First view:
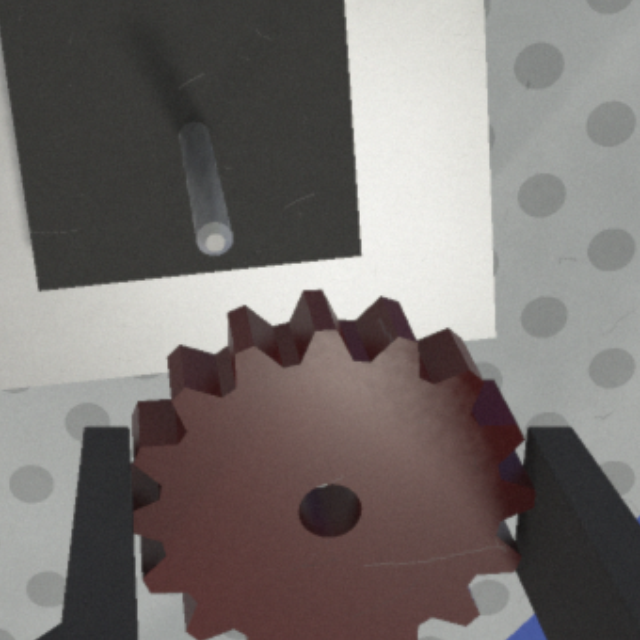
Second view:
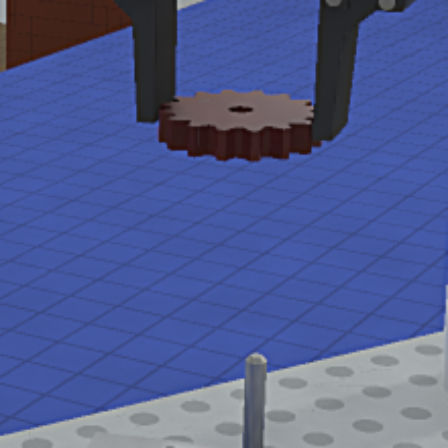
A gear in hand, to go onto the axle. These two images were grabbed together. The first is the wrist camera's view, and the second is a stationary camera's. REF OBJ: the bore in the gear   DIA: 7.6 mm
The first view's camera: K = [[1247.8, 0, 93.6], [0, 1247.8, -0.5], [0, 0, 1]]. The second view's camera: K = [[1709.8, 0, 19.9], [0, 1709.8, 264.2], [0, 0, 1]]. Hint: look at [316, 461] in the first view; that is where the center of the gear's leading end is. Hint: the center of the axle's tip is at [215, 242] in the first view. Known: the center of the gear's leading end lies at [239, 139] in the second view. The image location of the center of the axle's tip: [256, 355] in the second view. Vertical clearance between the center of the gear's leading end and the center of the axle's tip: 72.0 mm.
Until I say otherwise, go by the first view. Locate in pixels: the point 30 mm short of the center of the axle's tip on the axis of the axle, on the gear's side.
[232, 329]
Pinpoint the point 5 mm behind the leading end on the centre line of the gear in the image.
[323, 487]
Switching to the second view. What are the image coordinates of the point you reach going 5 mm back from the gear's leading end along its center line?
[240, 123]
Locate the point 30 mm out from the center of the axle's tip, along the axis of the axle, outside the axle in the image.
[260, 266]
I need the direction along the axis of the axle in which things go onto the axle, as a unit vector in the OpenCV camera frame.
[0.01, 0.94, 0.33]
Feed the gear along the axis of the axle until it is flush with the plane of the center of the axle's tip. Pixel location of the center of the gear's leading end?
[232, 359]
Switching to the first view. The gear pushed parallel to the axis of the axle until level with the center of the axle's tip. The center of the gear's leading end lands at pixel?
[249, 211]
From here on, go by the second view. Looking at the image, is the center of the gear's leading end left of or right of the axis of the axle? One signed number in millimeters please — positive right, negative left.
-8
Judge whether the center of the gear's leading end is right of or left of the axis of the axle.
left
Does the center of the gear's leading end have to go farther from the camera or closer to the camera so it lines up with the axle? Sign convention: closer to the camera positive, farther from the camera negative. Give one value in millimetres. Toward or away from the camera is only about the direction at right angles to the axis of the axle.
-4
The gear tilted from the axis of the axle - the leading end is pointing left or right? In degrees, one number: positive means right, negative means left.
0
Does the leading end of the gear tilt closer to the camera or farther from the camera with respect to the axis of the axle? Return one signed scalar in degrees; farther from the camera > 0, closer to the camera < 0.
0
